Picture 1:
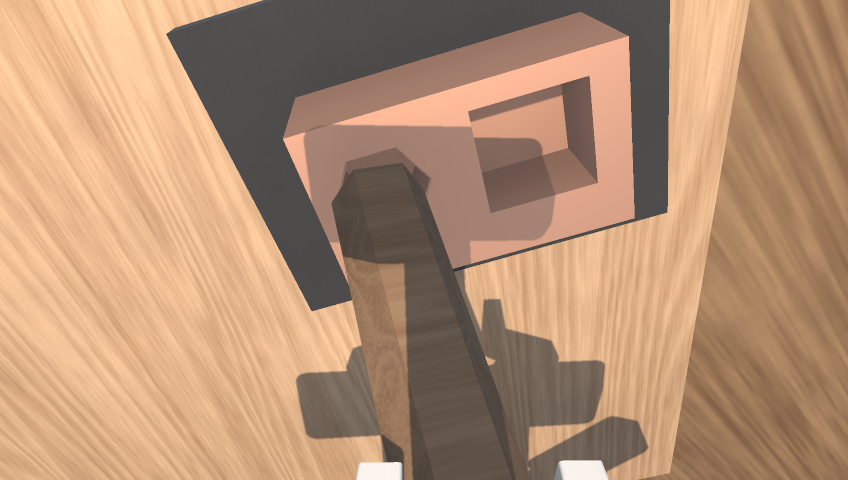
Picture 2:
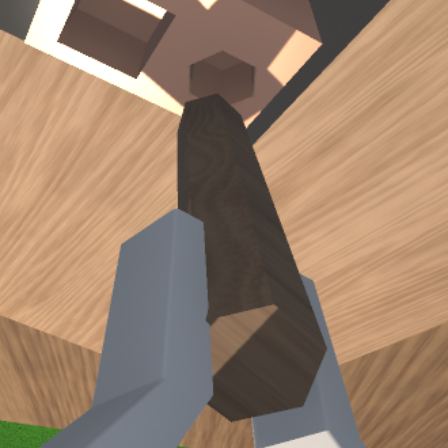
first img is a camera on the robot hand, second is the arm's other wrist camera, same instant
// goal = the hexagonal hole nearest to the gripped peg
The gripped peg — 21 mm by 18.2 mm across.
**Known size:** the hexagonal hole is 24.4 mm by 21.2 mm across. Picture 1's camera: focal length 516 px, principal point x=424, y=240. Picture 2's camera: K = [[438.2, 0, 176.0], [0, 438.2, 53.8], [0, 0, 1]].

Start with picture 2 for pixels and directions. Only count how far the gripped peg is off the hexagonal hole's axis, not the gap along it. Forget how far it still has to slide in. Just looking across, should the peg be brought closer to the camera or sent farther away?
closer
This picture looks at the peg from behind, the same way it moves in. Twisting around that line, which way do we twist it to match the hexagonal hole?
Counterclockwise.
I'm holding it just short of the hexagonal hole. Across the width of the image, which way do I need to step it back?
To the right.
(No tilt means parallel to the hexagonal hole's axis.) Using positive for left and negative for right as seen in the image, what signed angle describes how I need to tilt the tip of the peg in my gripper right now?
-6°
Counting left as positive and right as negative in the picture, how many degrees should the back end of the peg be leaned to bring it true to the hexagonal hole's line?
6°
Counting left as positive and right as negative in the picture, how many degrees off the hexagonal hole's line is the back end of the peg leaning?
-6°
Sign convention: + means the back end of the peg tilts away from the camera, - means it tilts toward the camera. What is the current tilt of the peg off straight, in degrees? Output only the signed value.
-20
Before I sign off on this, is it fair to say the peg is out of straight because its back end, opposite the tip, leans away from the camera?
No
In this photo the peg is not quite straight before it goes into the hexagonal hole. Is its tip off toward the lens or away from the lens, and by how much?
Away from the lens, 20°
